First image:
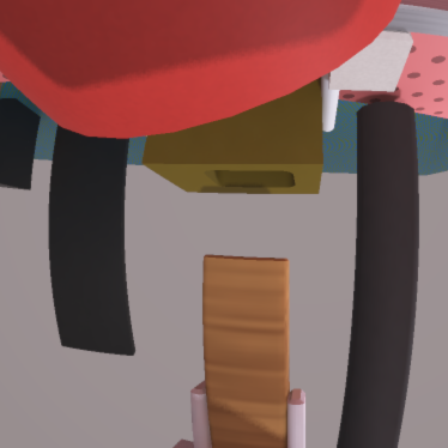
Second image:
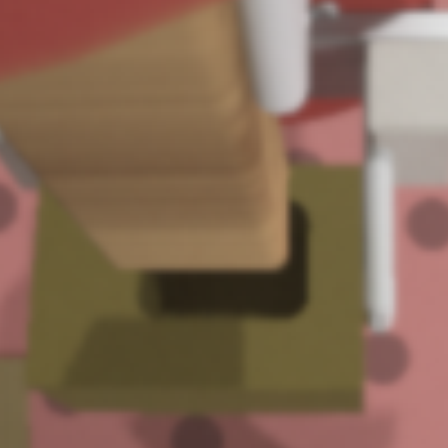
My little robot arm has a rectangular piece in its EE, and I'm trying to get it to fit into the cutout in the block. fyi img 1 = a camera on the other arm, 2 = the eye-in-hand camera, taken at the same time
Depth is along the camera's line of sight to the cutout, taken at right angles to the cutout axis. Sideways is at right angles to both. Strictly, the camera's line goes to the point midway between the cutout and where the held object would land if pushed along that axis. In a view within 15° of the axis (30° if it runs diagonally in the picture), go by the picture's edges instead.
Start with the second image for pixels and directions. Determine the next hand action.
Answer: It's lined up and straight, so guide it straight in.
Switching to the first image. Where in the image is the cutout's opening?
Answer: (251,179)
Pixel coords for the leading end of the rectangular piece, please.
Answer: (248,256)
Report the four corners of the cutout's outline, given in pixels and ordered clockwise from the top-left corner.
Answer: (200,170), (292,170), (295,187), (219,186)
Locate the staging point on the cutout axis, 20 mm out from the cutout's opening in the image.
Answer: (248,251)
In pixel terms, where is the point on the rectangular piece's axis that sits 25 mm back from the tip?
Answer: (248,346)
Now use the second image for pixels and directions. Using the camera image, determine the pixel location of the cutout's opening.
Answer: (222,258)
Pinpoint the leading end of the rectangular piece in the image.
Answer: (199,212)
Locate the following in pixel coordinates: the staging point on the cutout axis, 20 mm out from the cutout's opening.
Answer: (200,215)
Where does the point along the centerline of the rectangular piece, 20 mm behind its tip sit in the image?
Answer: (169,152)
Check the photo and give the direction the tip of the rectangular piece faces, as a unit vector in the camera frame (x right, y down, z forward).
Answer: [-0.01, 0.28, 0.96]
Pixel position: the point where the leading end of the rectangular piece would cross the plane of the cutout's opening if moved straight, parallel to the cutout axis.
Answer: (222,258)
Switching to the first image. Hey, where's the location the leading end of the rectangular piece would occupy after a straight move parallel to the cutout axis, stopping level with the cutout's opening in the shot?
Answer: (251,179)
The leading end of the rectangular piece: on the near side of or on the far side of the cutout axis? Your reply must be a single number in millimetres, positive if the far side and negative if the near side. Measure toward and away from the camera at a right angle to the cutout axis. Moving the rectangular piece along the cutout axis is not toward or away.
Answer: 0.0
